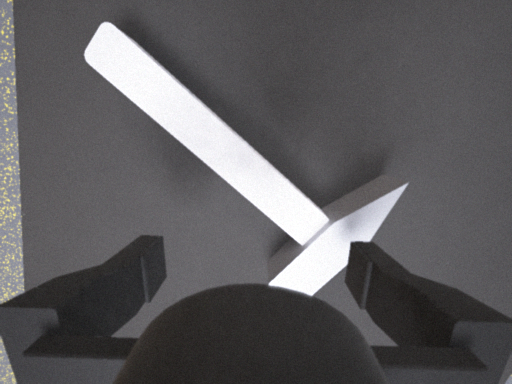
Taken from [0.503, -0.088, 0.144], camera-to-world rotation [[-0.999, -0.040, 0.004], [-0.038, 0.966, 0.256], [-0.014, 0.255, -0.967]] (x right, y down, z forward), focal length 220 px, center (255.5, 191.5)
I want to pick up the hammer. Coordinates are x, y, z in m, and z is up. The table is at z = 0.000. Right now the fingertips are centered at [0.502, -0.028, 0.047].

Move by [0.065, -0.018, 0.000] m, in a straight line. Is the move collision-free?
Yes

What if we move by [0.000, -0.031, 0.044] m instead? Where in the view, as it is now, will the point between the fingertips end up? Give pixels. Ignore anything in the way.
[257, 247]
